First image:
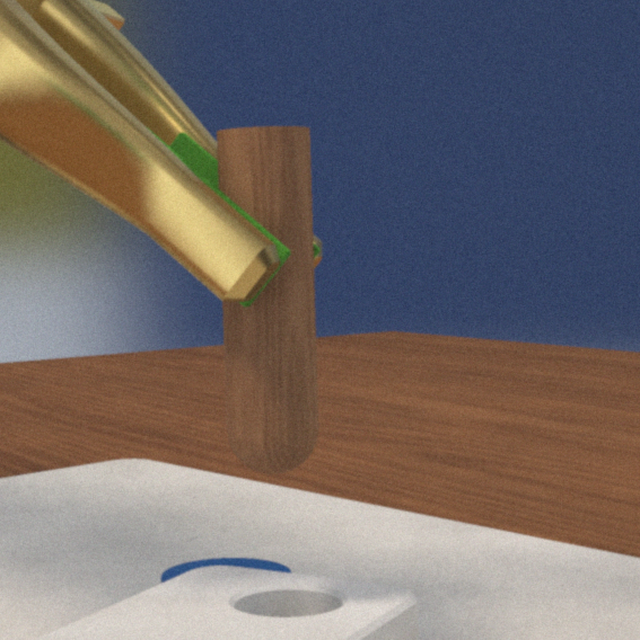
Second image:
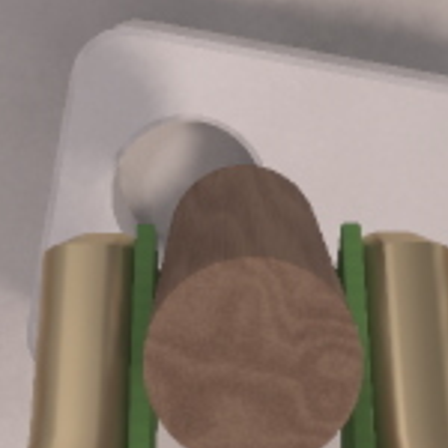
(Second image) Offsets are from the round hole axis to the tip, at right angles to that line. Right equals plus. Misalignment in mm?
6.3 mm
